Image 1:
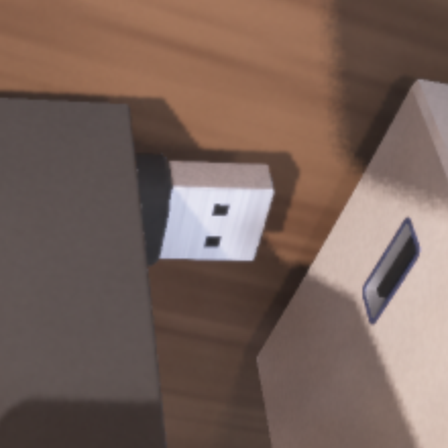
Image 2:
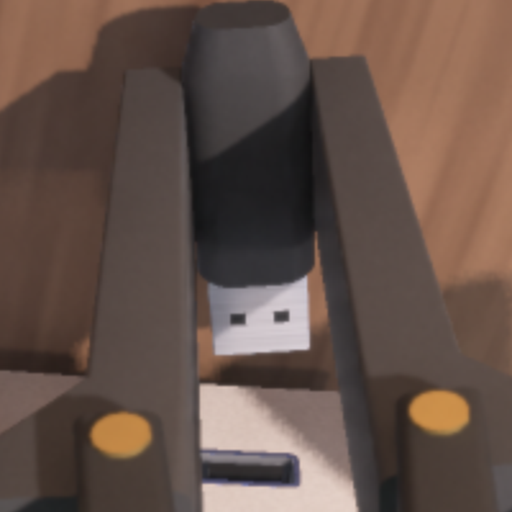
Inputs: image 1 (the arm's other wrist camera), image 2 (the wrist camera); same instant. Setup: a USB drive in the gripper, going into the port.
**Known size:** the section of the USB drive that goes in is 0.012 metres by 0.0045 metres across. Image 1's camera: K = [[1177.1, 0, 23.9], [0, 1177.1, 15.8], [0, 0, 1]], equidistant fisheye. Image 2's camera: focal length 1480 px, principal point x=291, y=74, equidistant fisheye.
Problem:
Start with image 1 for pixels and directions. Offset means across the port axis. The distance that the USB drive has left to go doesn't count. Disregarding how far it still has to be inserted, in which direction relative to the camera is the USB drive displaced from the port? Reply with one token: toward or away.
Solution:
away

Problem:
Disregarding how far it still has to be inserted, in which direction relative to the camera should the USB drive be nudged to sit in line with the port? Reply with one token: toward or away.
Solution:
toward

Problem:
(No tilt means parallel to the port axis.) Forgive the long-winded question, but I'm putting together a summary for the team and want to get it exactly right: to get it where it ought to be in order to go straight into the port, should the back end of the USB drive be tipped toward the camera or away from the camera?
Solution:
Toward

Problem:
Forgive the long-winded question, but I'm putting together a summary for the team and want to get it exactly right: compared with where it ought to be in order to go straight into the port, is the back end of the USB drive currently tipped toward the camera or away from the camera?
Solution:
Away

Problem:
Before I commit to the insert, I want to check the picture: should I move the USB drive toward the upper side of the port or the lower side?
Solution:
Move it toward the lower side in the picture.

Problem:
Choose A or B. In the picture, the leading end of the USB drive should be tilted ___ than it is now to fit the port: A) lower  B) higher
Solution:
A

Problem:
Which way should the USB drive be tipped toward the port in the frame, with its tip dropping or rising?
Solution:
dropping
